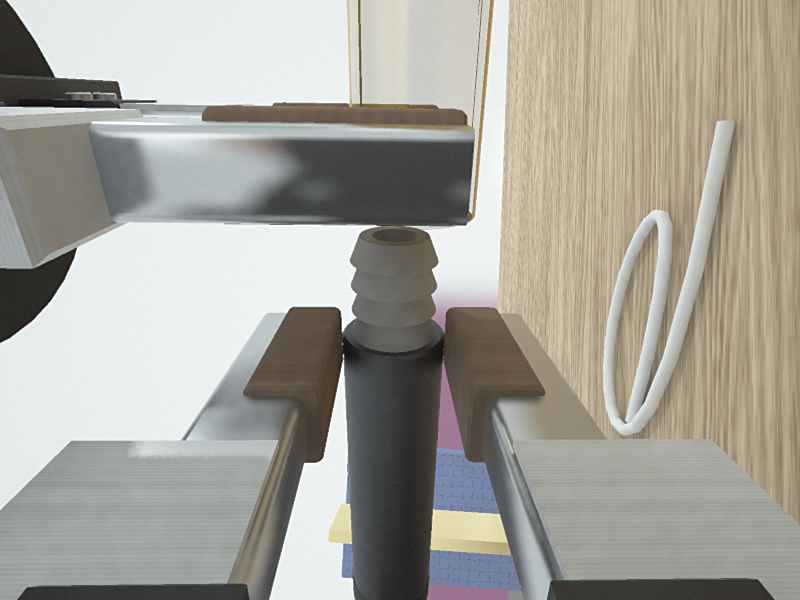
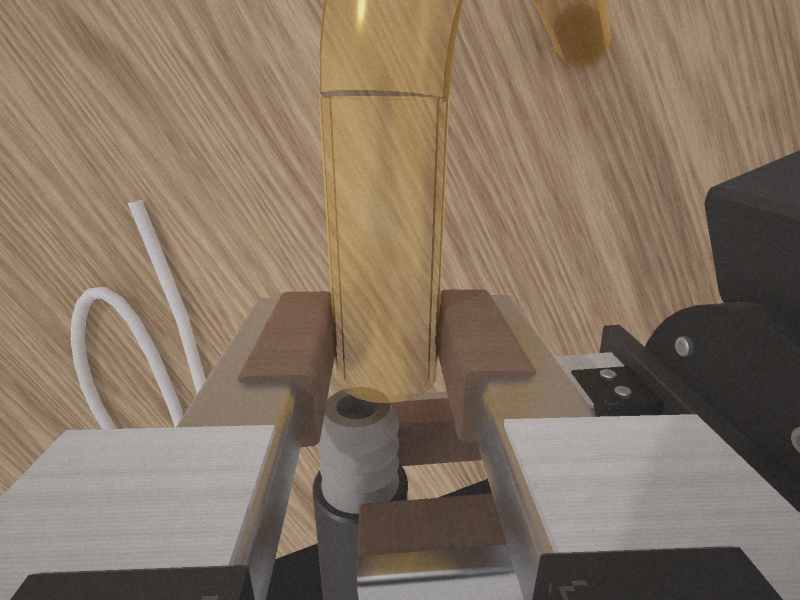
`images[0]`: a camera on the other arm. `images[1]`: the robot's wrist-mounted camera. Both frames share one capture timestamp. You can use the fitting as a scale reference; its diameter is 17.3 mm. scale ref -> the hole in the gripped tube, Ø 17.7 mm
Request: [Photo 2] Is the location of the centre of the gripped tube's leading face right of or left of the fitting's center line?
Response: right
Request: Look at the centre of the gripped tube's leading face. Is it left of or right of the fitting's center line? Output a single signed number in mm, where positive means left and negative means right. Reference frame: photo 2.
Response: -6.2
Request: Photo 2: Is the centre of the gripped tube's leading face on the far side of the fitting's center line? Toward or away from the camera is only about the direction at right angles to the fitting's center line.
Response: yes
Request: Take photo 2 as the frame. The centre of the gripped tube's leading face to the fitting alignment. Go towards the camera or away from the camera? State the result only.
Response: towards
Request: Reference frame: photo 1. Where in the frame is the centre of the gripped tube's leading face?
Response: (413, 213)
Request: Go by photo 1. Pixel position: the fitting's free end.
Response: (394, 235)
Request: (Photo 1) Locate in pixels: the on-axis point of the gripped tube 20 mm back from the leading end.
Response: (417, 84)
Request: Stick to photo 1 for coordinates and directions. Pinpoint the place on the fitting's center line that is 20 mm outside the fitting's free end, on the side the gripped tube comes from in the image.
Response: (395, 121)
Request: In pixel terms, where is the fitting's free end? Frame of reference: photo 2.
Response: (357, 405)
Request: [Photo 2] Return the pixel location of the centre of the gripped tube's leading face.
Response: (386, 373)
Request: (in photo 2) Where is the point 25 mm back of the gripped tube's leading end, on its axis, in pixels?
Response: (385, 259)
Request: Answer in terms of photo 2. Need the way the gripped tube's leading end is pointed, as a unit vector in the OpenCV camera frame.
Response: [0.00, 0.92, 0.40]
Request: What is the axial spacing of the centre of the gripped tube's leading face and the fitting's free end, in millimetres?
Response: 5.6
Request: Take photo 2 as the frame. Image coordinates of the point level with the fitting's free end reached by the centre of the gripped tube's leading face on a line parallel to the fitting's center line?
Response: (386, 395)
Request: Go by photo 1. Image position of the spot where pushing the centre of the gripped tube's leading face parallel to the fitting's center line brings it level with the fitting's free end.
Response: (412, 245)
